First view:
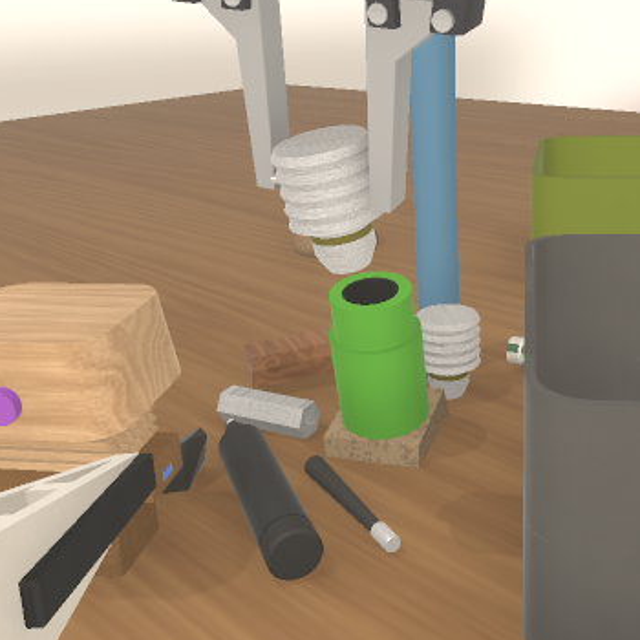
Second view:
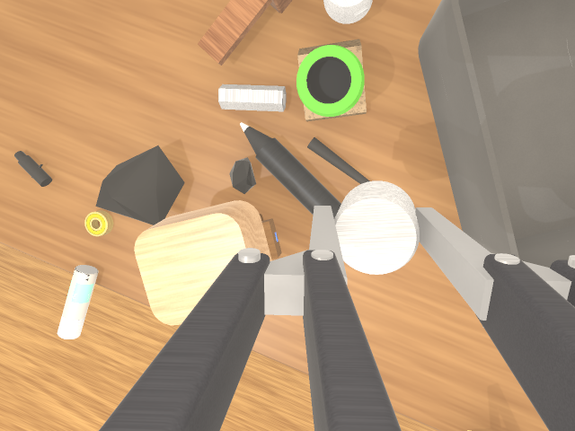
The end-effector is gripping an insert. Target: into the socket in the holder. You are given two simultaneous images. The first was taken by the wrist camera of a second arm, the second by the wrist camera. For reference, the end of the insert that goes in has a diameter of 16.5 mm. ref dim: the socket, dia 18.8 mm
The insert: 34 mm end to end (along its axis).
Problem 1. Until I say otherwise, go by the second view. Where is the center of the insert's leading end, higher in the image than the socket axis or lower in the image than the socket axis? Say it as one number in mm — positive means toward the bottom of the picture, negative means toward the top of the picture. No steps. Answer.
46.3

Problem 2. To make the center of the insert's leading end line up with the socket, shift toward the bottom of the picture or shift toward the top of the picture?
up

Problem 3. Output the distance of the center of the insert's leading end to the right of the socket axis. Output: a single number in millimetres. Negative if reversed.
21.3

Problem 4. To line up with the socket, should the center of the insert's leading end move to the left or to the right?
left
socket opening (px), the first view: [370, 290]
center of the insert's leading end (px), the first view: [350, 264]
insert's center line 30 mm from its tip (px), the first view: [323, 157]
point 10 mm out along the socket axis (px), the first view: [366, 264]
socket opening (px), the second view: [328, 80]
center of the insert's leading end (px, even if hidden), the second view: [378, 206]
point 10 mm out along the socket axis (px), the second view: [327, 79]
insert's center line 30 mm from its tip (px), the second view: [374, 232]
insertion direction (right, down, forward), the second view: [0.12, -0.30, 0.95]
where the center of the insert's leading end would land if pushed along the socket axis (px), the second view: [372, 186]
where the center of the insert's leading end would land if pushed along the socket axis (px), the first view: [365, 375]

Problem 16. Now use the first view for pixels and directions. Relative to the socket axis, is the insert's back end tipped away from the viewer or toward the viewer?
away

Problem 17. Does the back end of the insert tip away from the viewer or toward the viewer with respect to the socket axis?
away
